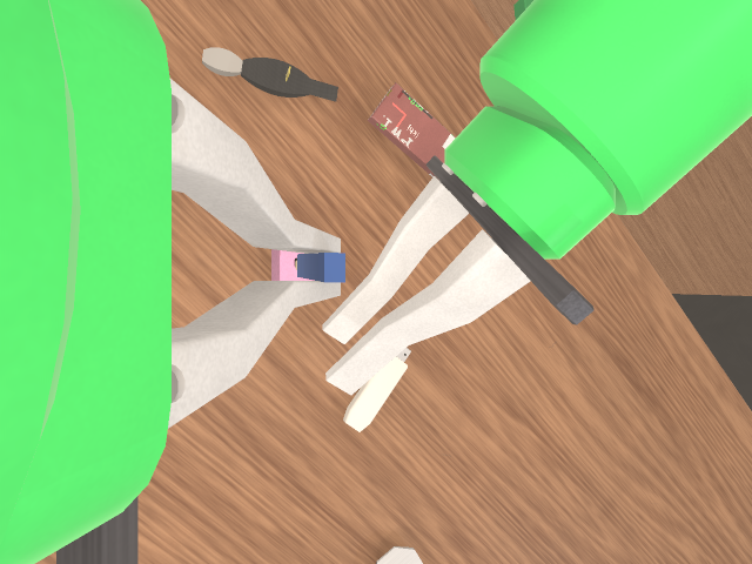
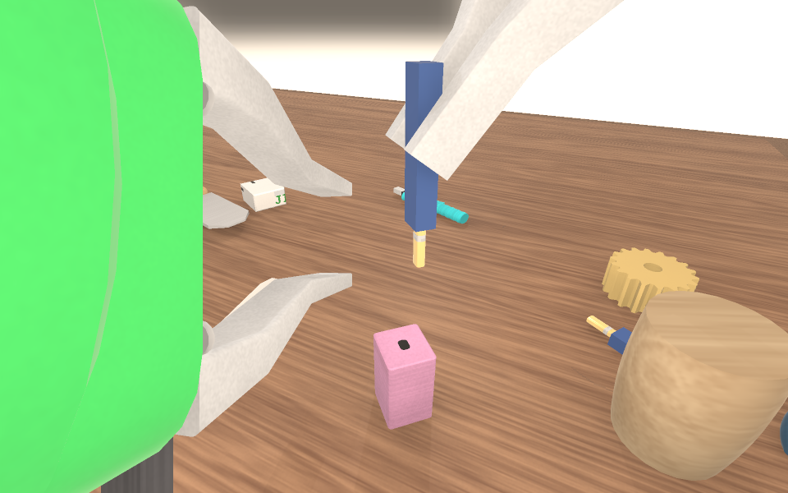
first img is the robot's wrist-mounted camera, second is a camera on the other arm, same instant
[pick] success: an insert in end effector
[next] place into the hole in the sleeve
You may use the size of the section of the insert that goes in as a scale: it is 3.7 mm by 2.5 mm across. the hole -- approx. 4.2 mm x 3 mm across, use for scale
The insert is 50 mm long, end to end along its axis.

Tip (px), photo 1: (298, 265)
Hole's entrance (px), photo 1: (298, 262)
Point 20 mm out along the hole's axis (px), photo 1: (308, 260)
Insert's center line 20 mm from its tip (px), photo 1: (310, 266)
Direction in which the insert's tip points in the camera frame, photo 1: [-0.37, -0.04, 0.93]
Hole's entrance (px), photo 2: (403, 344)
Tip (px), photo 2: (418, 264)
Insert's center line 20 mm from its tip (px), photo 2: (420, 194)
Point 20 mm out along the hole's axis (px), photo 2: (405, 290)
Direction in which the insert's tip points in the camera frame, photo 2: [0.01, 0.88, 0.47]
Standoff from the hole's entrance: 26.2 mm
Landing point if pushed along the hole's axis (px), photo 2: (415, 336)
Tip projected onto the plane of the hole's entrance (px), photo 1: (286, 267)
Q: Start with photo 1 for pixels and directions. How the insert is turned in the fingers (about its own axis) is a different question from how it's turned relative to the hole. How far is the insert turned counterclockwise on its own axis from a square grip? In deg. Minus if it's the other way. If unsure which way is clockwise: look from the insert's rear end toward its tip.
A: 0
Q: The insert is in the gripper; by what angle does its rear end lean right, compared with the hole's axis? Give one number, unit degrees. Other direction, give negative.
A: 0
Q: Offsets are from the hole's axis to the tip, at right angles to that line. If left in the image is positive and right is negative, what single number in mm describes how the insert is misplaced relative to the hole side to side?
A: +4.6 mm
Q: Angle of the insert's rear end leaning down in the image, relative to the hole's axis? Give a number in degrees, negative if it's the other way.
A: 2
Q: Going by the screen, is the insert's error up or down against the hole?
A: The error is down on the screen.
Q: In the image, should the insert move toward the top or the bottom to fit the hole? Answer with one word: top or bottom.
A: top
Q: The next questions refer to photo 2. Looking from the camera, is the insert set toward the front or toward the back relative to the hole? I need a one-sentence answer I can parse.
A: It is set toward the back.
